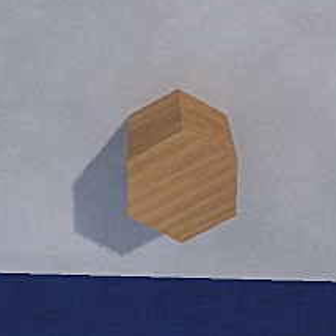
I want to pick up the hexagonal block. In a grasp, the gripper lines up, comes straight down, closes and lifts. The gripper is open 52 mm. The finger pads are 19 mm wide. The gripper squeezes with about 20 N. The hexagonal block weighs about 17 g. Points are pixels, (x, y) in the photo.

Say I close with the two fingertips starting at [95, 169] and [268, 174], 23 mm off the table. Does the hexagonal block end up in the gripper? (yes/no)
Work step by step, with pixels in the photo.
Way in: clear.
The fingers overlap it by 9 mm from their tips.
Width at the pads: 31 mm
Once gripped, the pads press on it head-on.
Weight: about 17 g
Center of mass: [179, 162], 0 mm horizontally from the middle of where it's gripped
The pads can hold that.
Answer: yes
